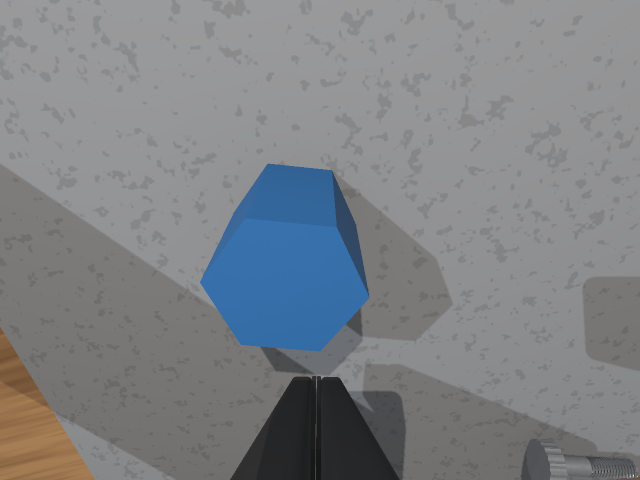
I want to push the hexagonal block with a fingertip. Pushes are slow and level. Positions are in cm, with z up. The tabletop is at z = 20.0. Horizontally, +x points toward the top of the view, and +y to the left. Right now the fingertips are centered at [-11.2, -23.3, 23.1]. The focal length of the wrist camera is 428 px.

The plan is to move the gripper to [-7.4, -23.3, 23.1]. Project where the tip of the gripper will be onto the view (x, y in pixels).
[315, 295]

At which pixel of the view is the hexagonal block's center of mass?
[291, 248]

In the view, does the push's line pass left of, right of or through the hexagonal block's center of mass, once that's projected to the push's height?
Right of it

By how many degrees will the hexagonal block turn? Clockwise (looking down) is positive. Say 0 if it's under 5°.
-6

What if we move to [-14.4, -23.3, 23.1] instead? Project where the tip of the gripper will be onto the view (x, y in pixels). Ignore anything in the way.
[316, 464]
